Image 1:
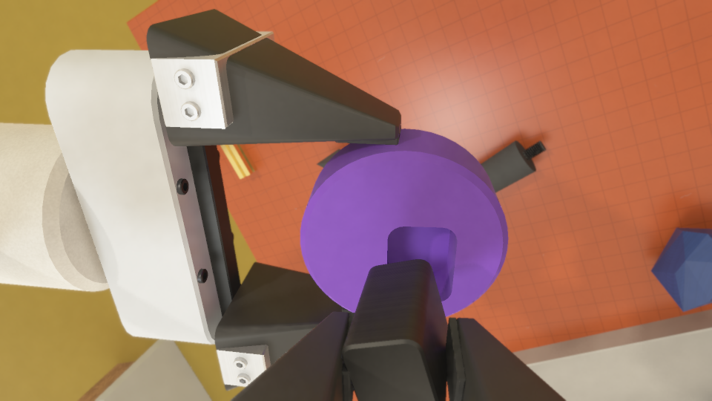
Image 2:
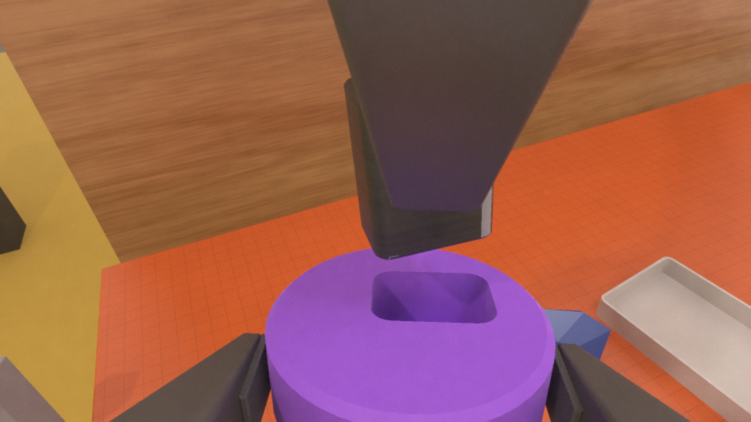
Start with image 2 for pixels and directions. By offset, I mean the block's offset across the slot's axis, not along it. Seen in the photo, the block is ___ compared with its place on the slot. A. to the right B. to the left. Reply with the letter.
B
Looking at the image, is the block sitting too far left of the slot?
Yes
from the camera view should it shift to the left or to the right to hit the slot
to the right
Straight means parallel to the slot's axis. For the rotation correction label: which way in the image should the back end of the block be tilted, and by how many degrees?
Right, 4°
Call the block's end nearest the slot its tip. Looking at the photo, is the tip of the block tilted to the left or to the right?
To the right.
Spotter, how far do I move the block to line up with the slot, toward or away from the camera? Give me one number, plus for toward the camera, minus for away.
-4.3 mm
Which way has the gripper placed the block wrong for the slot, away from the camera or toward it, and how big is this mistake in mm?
Toward the camera, 4.3 mm.
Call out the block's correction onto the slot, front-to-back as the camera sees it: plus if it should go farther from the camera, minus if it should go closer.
+4.3 mm
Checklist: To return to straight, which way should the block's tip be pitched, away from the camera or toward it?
The tip should be pitched 8° toward the camera.
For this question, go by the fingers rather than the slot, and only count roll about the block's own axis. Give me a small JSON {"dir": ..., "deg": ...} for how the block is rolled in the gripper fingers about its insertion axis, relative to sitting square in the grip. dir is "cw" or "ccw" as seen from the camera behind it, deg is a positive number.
{"dir": "ccw", "deg": 17}
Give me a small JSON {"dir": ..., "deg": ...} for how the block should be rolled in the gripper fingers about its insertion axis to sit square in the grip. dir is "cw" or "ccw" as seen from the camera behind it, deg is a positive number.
{"dir": "cw", "deg": 17}
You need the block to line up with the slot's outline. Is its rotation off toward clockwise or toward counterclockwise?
It's off toward counterclockwise.
